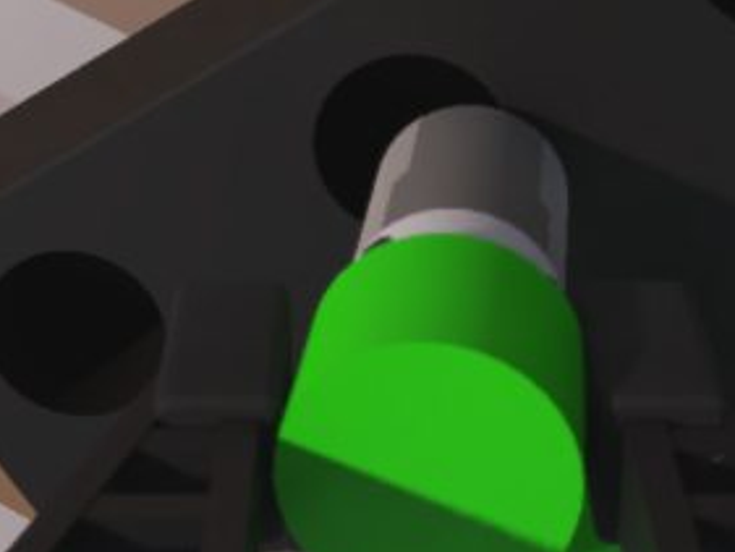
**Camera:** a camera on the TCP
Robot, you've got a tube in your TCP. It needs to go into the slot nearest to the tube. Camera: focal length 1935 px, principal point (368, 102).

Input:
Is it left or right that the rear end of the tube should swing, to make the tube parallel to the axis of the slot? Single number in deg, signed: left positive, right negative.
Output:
-1
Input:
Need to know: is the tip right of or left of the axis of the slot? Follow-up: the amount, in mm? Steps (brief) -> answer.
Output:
Tip at (472, 189), slot at (411, 147)
Gap along the axis ≈ 1.3 mm
Pushed straight in, it lands at (473, 182)
Its miss has a component of 66.2 px right
Scale that way ≈ 13.49 px/mm
Offset = 66.2 / 13.49 = 4.9 mm
Final answer: Right, 4.9 mm
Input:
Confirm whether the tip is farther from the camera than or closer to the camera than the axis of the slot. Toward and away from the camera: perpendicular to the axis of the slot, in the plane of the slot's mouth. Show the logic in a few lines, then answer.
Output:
Tip at (472, 189), slot at (411, 147)
Gap along the axis ≈ 1.3 mm
Pushed straight in, it lands at (473, 182)
Its miss has a component of 25.8 px farther from the camera
Scale that way ≈ 12.32 px/mm
Offset = 25.8 / 12.32 = 2.1 mm
Final answer: Farther
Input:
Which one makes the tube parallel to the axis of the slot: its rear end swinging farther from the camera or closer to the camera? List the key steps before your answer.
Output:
If it were straight, the tube would be seen about 25° from end-on
It's seen about 23° from end-on
Its rear end leans 25 - 23 = 2° closer to the camera, so its tip points farther from the camera
Final answer: Farther
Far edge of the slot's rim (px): (399, 235)
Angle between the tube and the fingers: 7°
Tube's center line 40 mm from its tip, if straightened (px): (438, 493)
